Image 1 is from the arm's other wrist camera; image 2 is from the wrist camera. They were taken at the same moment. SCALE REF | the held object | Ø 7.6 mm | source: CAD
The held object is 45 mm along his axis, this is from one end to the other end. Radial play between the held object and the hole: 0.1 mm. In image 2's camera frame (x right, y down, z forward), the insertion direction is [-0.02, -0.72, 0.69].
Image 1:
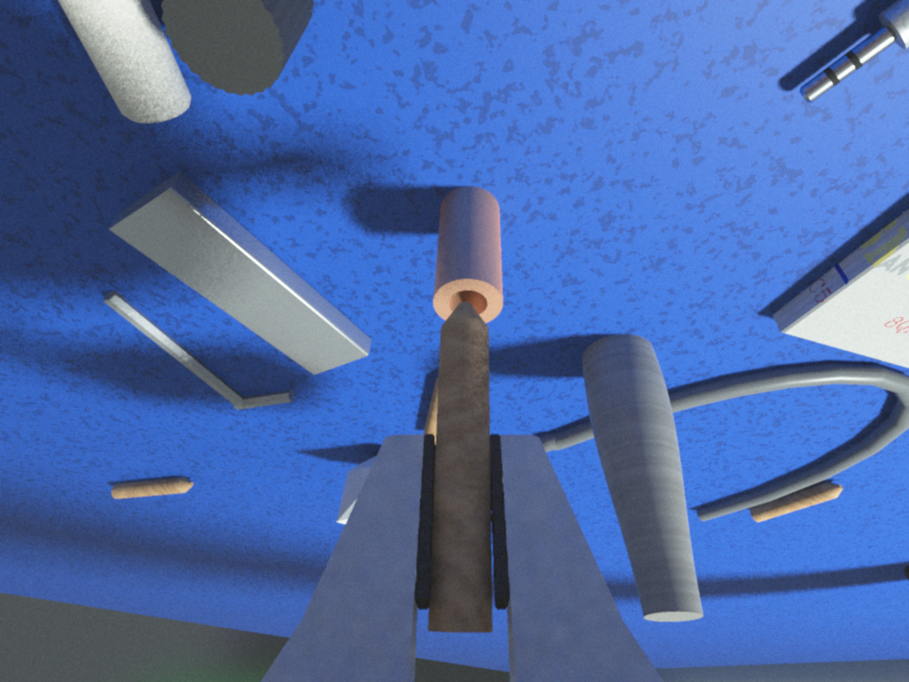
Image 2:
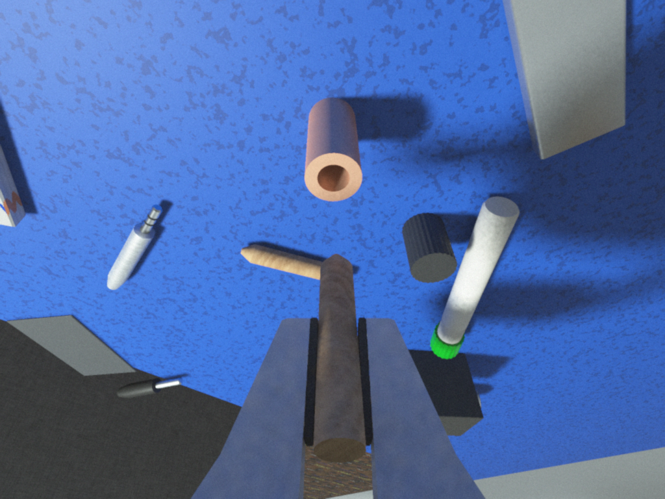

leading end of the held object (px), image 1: (465, 305)
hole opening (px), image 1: (467, 303)
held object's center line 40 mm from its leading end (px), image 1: (460, 582)
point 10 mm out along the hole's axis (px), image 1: (467, 343)
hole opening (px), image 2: (333, 178)
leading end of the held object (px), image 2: (336, 257)
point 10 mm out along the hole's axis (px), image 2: (334, 204)
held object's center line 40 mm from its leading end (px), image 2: (339, 416)
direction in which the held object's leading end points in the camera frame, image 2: [-0.02, -0.60, 0.80]
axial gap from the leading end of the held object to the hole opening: 13.0 mm
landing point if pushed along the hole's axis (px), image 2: (335, 221)
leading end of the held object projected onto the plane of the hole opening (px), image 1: (466, 251)

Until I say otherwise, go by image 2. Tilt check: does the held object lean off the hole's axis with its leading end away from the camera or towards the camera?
away

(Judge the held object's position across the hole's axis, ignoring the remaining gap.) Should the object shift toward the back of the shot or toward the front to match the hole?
Toward the front

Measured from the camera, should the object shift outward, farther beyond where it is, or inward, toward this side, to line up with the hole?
Inward

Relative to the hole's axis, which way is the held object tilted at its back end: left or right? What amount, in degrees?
left, 0.3°
